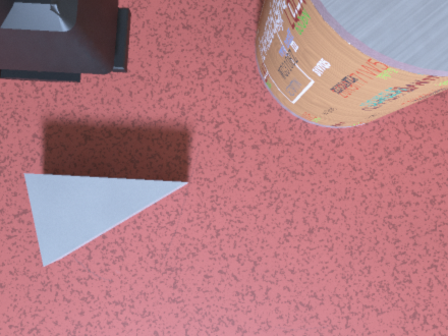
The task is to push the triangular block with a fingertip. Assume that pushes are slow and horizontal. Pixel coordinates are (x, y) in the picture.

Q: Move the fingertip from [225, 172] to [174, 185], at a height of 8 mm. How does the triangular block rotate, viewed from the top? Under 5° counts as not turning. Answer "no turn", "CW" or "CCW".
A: no turn
